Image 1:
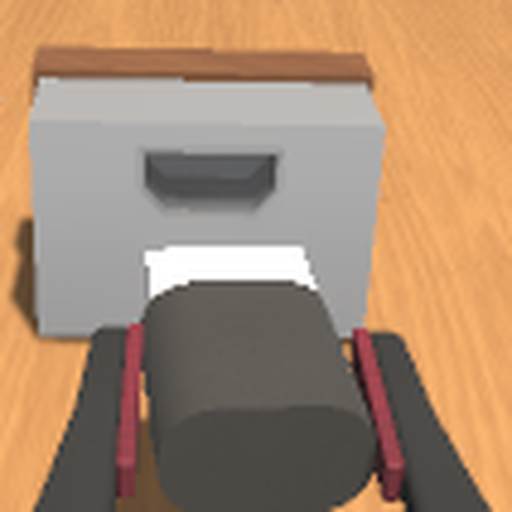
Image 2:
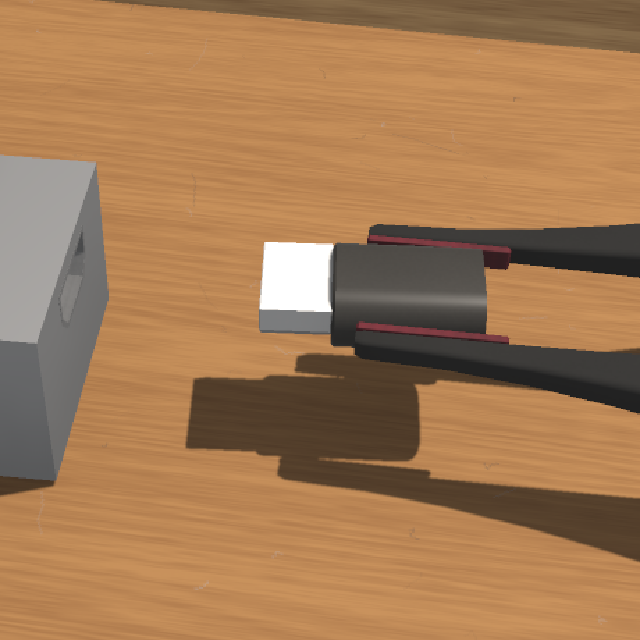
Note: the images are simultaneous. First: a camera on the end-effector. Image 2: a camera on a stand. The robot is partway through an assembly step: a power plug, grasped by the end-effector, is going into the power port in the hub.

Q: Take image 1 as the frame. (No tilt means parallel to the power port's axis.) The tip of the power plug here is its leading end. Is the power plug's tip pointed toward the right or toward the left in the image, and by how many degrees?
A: Toward the left, 4°

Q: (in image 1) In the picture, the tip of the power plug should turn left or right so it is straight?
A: right

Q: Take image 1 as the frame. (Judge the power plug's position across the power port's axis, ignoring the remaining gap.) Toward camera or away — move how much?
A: 1.3 mm away from the camera.

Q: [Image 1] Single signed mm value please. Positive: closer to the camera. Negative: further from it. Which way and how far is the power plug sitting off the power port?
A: 1.3

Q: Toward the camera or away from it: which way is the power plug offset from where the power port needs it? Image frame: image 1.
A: Toward
